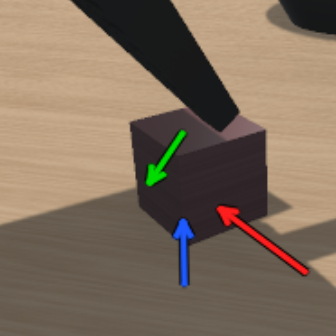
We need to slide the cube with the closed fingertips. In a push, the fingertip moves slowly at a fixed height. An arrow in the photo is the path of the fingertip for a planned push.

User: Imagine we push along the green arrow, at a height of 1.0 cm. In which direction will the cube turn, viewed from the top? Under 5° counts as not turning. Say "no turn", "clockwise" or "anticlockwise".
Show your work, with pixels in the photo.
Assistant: The push goes from [182, 133] to [149, 182].
In the photo, it goes mostly down.
The center of mass is at [199, 169]. Projected to the push's height, it's at [200, 181].
The push's line passes left of the center of mass.
Pushing down, left of the center of mass, turns it counterclockwise.
Answer: anticlockwise
